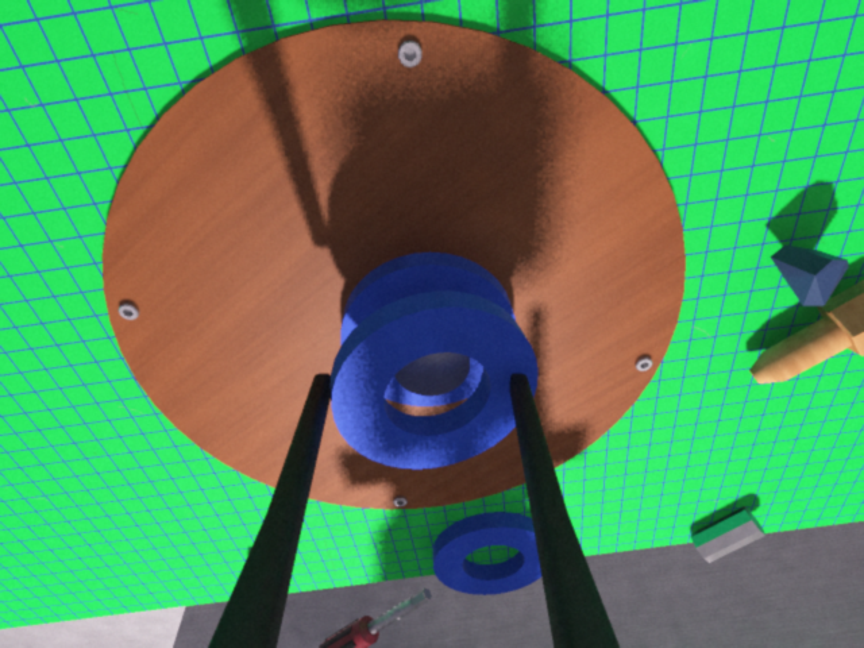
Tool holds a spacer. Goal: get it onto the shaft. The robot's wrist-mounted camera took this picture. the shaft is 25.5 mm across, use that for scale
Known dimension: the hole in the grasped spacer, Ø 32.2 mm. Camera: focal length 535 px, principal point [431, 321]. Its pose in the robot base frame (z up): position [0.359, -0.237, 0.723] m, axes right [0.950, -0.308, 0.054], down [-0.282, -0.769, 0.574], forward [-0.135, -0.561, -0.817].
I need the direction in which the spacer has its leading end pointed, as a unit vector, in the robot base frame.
[-0.14, 0.03, -0.99]
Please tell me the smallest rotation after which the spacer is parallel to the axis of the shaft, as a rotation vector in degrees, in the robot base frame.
[-1, -8, 0]
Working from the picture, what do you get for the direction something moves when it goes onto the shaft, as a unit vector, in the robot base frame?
[0.00, 0.00, -1.00]
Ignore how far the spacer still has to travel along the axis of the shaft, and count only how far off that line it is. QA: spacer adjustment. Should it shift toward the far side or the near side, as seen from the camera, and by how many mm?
Far side, 5.0 mm
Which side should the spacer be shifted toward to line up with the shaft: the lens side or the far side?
the far side
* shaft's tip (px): [431, 367]
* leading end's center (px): [432, 377]
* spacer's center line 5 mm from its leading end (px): [435, 387]
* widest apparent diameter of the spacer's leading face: 201 px
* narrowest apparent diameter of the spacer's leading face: 152 px
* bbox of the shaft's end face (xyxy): [393, 336, 470, 395]
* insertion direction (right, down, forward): [-0.05, -0.57, 0.82]
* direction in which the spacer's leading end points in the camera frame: [-0.20, -0.55, 0.81]
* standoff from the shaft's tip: 10.6 mm
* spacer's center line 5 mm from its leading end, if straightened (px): [433, 388]
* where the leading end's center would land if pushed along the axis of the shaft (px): [430, 355]
